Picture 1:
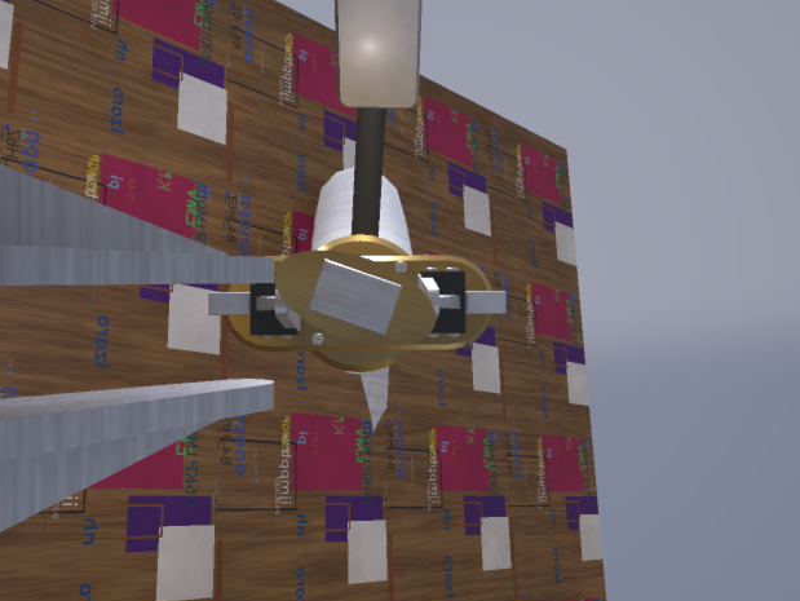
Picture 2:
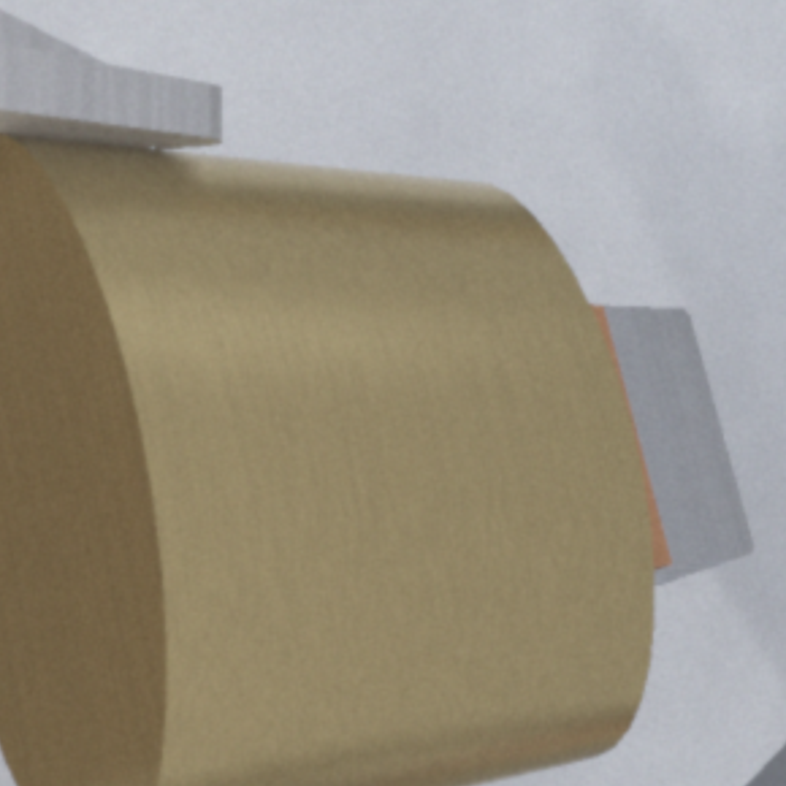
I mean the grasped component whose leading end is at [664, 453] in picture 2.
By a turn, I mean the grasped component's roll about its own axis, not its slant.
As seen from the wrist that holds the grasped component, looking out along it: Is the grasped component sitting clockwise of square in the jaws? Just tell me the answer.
No

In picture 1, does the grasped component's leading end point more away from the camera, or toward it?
Toward

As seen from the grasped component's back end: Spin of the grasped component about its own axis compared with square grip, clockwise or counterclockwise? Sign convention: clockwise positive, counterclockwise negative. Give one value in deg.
-19

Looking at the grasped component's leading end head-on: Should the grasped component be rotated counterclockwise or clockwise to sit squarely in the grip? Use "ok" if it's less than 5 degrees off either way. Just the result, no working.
Counterclockwise

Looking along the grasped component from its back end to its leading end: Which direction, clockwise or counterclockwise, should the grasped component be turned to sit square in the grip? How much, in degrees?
19 degrees clockwise
